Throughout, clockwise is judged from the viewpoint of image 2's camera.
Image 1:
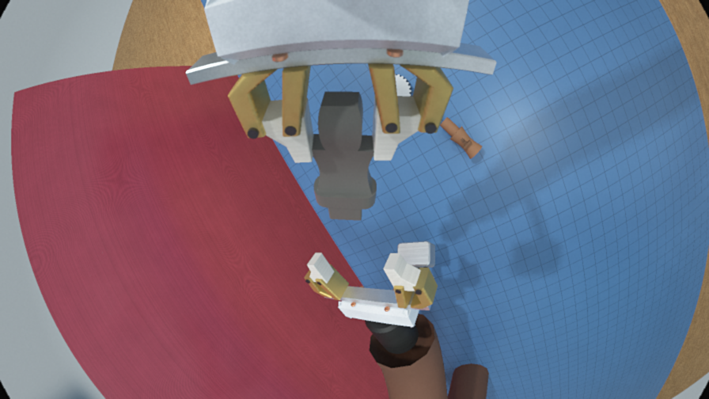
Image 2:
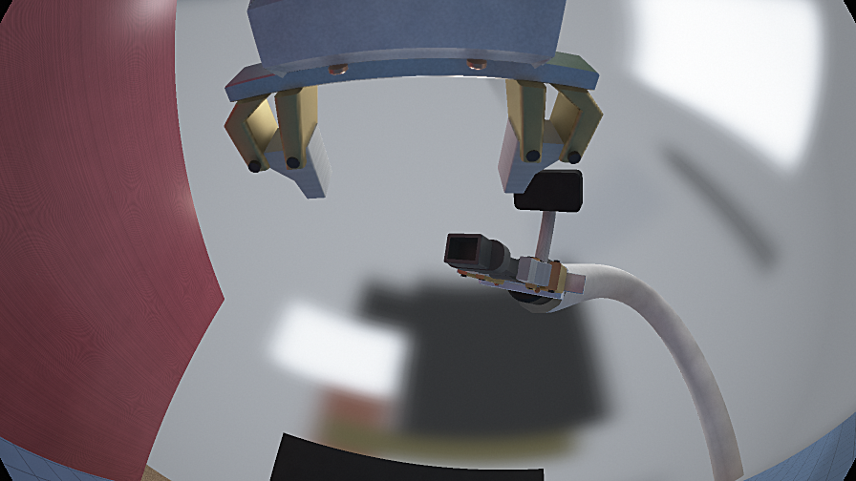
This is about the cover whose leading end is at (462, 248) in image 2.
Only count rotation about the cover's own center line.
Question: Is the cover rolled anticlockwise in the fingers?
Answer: Yes
